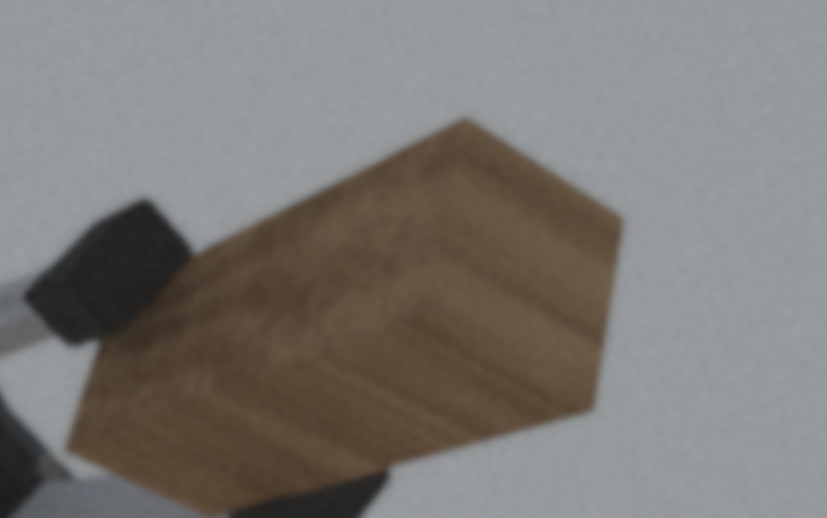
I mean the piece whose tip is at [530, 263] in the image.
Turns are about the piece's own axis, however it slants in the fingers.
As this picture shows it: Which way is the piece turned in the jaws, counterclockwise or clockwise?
Counterclockwise
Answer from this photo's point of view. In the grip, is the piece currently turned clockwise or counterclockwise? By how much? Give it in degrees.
23° counterclockwise
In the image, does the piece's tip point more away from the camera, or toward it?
Toward
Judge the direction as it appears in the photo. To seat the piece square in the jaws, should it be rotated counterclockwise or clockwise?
Clockwise
